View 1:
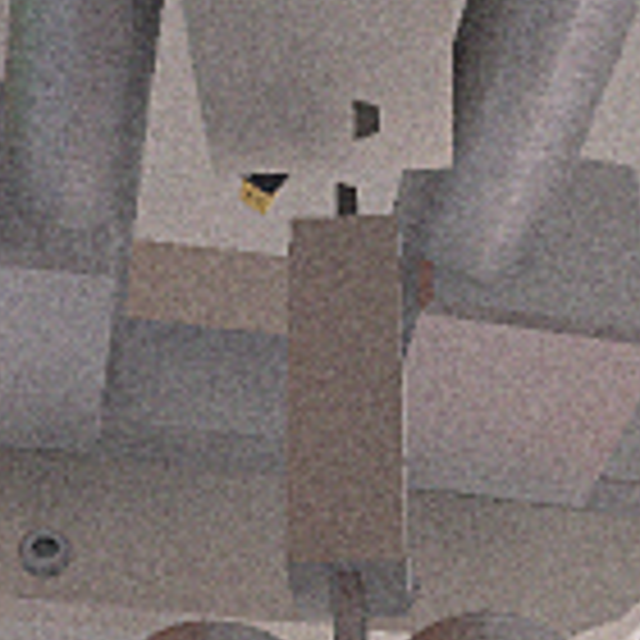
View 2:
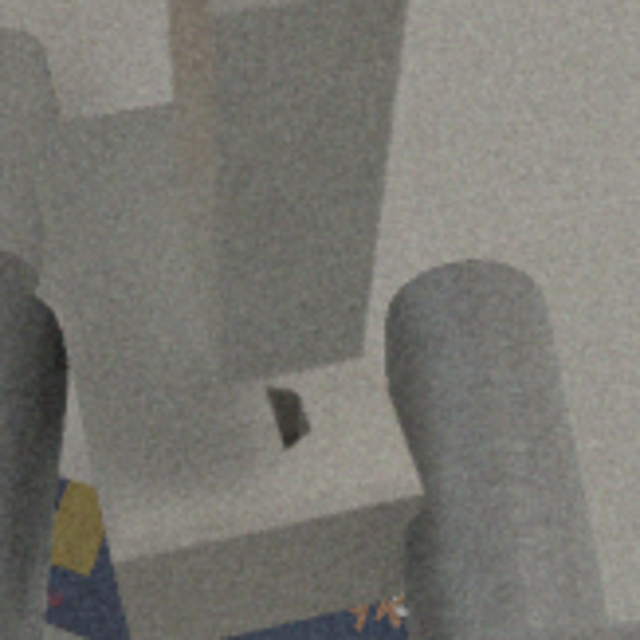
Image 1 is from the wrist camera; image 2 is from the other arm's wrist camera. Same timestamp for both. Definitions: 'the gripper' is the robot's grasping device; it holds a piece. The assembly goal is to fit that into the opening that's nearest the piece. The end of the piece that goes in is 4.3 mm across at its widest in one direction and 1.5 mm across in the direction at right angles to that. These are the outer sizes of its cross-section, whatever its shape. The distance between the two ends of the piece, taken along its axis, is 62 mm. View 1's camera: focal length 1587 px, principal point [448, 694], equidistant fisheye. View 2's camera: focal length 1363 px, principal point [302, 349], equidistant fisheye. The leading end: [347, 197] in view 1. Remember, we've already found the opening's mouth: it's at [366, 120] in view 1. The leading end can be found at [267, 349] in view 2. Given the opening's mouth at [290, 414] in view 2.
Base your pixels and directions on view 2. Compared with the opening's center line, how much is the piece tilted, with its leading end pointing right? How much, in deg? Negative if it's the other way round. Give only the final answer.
-0.8
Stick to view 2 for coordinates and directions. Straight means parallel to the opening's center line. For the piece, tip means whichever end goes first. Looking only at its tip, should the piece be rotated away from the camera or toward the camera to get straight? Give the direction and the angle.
Toward the camera, 2.4°
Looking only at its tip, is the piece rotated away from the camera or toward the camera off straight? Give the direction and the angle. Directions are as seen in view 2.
Away from the camera, 2.4°
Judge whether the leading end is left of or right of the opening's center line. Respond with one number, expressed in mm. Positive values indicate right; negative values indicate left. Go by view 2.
-1.4
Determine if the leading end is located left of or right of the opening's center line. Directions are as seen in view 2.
Left
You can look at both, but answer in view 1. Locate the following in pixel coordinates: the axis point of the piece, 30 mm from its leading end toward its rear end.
[349, 569]
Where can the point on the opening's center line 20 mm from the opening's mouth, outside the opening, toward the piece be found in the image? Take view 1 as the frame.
[367, 333]
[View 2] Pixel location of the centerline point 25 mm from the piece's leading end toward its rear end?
[275, 34]
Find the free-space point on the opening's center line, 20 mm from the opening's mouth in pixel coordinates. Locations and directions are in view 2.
[294, 202]
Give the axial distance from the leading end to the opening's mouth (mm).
7.7 mm
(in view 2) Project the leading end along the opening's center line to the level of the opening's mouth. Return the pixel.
[268, 419]
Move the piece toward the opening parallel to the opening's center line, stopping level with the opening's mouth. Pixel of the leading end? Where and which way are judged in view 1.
[347, 121]
